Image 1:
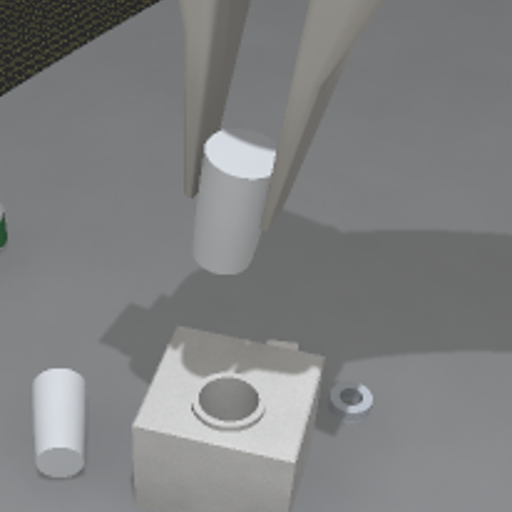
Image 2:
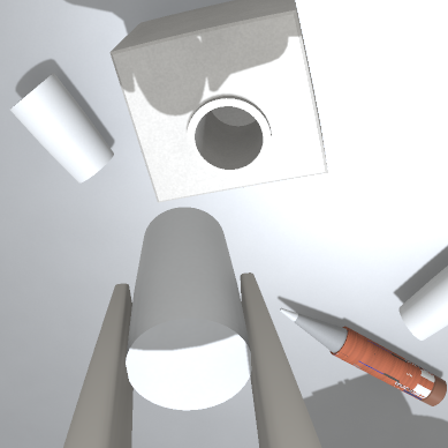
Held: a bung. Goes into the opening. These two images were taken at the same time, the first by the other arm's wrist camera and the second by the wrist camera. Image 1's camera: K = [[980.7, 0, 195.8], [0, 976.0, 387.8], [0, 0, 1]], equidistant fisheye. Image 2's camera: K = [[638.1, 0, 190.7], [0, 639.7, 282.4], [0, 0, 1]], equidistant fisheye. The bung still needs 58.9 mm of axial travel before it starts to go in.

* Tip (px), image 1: (222, 253)
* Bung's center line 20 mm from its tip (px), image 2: (186, 301)
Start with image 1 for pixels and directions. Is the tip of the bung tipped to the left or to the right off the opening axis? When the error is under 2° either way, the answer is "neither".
Left
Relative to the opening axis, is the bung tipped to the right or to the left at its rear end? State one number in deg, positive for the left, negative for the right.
-7
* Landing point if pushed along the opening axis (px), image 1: (215, 394)
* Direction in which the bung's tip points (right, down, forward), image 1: [-0.14, 0.60, 0.79]
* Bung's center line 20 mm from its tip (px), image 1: (233, 202)
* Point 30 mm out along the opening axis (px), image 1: (233, 332)
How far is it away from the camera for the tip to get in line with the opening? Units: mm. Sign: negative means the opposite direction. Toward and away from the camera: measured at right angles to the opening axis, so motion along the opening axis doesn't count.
-1.8
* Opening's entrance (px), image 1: (228, 398)
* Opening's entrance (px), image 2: (228, 138)
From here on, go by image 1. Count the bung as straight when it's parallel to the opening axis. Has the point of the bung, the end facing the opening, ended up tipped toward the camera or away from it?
Away from it
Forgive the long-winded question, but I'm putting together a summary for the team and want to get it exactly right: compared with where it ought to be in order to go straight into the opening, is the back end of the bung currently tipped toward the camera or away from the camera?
Toward
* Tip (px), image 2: (184, 242)
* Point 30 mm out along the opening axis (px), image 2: (219, 182)
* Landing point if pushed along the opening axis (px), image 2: (212, 139)
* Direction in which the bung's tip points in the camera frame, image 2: [-0.03, -0.59, 0.81]
